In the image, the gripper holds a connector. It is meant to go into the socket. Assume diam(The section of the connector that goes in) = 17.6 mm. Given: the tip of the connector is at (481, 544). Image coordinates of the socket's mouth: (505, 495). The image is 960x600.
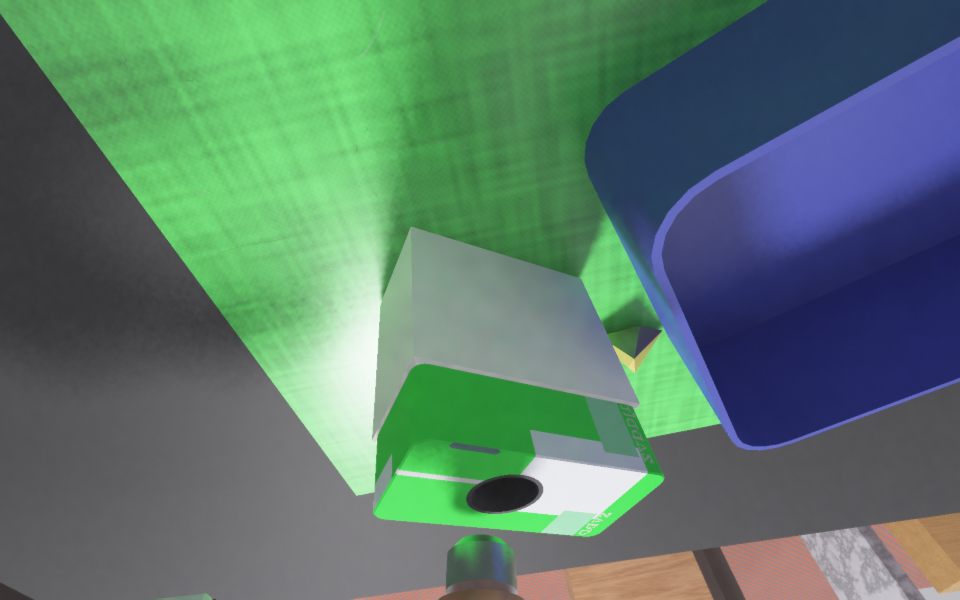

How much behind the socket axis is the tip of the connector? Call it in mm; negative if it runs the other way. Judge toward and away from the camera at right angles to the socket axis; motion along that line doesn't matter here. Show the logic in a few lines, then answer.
Leading end at (481, 544), socket at (505, 495)
Gap along the axis ≈ 7.0 mm
Pushed straight in, it lands at (477, 518)
Its miss has a component of 18.8 px away from the viewer
Scale that way ≈ 1.76 px/mm
Offset = 18.8 / 1.76 = 10.7 mm
Answer: 10.7
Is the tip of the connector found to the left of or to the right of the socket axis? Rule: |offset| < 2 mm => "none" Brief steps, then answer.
Leading end at (481, 544), socket at (505, 495)
Gap along the axis ≈ 7.0 mm
Pushed straight in, it lands at (477, 518)
Its miss has a component of 30.1 px to the left
Scale that way ≈ 3.75 px/mm
Offset = 30.1 / 3.75 = 8.0 mm
Answer: Left
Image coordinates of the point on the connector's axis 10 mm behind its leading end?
(481, 587)
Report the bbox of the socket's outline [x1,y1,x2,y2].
[470, 477, 538, 511]
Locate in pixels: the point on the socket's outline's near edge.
(503, 477)
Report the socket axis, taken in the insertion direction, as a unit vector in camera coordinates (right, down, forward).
[-0.11, -0.65, 0.76]
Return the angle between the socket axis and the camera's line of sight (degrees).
64°
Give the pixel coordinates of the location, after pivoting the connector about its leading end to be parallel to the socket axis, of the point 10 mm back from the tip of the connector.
(486, 586)
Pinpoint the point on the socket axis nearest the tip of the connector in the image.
(509, 522)
